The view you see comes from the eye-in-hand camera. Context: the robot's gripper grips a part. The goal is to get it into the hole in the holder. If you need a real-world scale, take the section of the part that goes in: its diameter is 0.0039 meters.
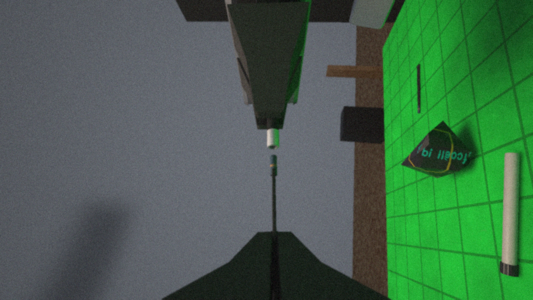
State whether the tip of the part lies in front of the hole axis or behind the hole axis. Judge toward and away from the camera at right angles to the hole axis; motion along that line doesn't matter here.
Behind
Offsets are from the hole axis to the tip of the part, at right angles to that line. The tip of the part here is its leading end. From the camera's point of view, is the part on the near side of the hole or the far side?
The far side.
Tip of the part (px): x=273, y=155
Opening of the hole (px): x=273, y=147
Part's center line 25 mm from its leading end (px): x=274, y=197
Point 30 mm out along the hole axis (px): x=273, y=200
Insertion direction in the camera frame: [0.00, -0.91, 0.41]
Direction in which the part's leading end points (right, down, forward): [0.00, -0.91, 0.41]
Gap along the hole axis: 1.8 mm
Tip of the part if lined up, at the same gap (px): x=273, y=150
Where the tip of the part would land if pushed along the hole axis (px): x=273, y=153
